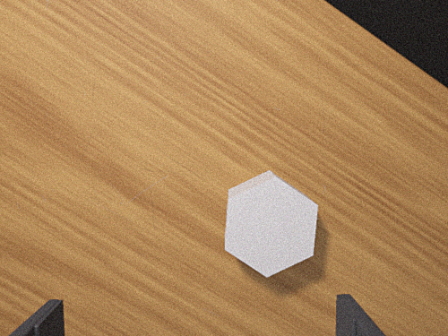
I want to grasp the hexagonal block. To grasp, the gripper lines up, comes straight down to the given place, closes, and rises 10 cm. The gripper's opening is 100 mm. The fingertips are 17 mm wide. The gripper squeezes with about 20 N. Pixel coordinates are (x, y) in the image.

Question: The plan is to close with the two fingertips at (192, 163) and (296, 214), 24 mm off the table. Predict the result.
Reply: A finger hits the hexagonal block on the way in.
